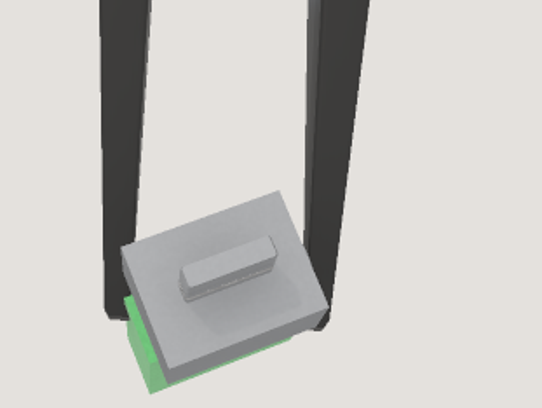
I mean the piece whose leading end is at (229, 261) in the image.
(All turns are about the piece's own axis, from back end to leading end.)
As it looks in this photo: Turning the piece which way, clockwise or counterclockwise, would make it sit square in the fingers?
Clockwise
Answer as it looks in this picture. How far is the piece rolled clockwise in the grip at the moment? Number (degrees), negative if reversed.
-24
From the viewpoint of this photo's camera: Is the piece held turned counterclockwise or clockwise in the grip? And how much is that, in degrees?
Counterclockwise, 24 degrees
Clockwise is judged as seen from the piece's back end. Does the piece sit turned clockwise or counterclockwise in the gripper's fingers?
Clockwise
